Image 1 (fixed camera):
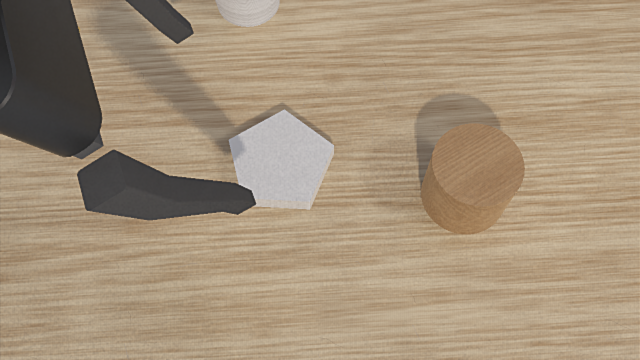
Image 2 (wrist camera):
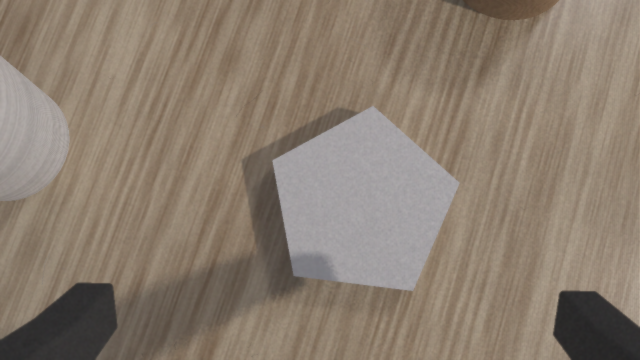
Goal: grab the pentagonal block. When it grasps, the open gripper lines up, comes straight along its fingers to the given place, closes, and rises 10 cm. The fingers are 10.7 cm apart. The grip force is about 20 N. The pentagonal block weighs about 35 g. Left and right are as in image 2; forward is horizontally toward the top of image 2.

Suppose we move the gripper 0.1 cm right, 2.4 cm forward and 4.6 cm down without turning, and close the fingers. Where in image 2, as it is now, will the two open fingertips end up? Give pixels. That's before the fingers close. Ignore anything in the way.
(174, 221) and (494, 226)

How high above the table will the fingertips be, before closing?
2.6 cm

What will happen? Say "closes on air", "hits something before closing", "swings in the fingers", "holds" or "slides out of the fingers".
closes on air

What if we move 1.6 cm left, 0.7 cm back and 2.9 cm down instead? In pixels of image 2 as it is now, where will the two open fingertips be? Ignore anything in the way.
(98, 321) and (462, 327)

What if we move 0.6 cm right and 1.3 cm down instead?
(154, 302) and (556, 309)

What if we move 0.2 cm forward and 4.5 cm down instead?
(167, 289) and (496, 294)
